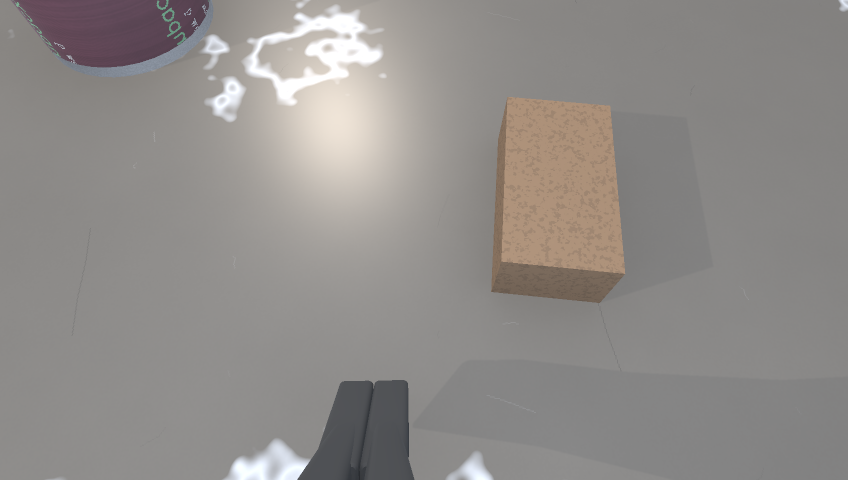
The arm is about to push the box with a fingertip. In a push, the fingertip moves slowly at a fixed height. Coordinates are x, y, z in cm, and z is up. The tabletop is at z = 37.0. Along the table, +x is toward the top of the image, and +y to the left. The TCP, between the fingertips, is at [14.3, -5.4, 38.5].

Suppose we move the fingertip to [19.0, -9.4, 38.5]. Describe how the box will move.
It slides along with almost no turn.

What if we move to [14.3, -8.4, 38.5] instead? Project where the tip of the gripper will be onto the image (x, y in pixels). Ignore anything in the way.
[498, 411]
